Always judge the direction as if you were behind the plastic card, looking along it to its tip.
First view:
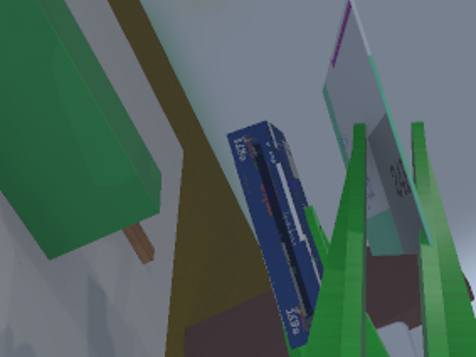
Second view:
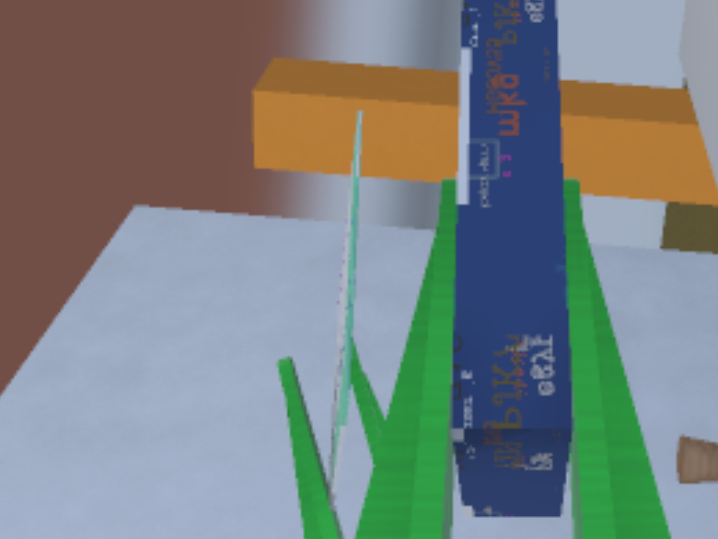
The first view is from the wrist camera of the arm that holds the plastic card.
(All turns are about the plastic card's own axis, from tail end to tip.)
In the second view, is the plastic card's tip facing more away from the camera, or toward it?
toward
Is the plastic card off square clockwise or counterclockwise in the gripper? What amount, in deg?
counterclockwise, 16.7°
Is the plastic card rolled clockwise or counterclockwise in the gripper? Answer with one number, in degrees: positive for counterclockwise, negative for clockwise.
16.7
